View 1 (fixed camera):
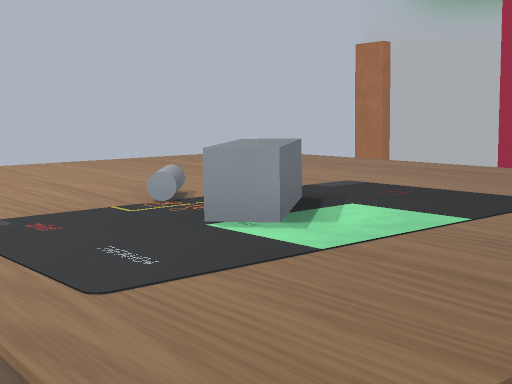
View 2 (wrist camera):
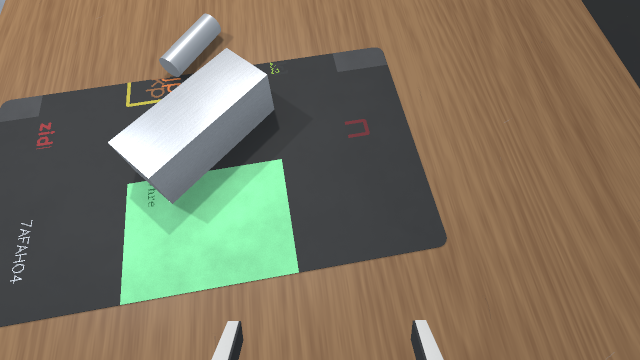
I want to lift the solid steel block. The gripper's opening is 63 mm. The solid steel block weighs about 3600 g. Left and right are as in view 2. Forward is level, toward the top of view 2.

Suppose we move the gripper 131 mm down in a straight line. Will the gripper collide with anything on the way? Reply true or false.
false
